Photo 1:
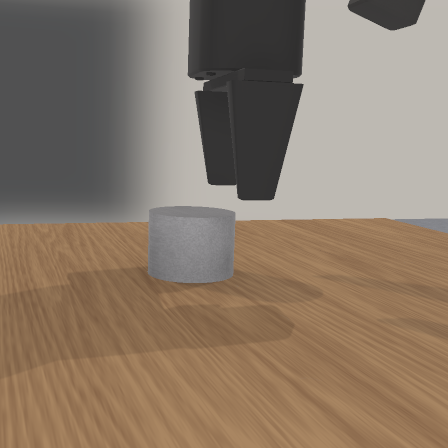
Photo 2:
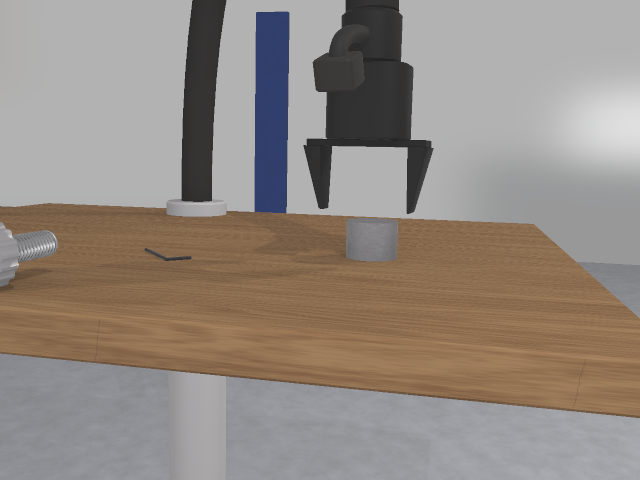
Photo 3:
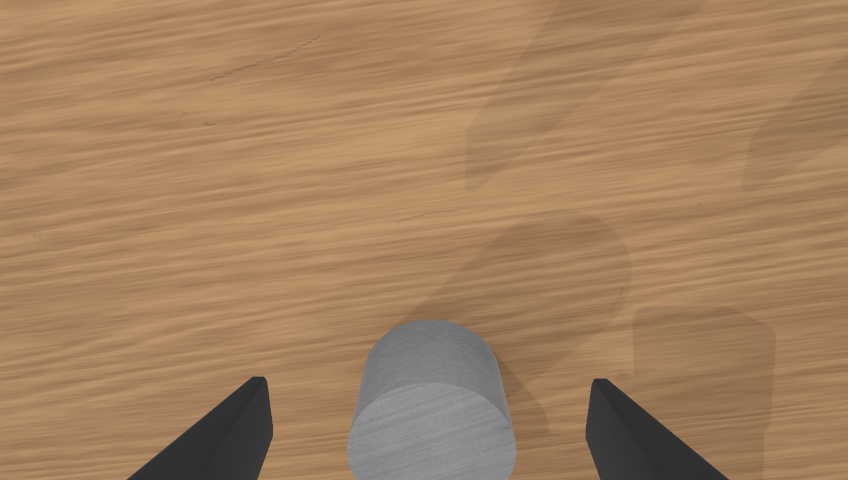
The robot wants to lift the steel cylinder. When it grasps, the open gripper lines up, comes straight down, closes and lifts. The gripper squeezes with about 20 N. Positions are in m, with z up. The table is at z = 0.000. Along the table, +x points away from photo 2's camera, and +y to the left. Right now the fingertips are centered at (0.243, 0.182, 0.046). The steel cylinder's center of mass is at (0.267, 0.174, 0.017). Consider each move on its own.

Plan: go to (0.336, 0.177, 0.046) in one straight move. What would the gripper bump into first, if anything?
Nothing

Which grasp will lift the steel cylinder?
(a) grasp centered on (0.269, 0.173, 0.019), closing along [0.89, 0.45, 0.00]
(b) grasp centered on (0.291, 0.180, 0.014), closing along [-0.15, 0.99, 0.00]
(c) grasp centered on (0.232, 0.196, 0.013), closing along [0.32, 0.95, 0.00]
(a)

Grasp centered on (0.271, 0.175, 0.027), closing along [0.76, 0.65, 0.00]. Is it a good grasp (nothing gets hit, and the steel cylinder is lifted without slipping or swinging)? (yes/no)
yes

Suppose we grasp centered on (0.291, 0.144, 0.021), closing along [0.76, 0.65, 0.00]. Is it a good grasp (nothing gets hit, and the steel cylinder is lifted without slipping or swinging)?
No

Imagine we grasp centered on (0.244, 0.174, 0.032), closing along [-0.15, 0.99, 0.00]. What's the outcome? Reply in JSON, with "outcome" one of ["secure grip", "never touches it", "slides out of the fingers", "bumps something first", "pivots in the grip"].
{"outcome": "slides out of the fingers"}

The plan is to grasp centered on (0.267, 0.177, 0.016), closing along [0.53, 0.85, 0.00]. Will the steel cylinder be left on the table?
No

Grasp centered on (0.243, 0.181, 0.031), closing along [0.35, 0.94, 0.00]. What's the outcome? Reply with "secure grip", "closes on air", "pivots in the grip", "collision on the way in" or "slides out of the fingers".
slides out of the fingers

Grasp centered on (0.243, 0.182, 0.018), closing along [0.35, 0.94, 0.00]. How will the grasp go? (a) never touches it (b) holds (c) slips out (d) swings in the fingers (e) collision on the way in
c
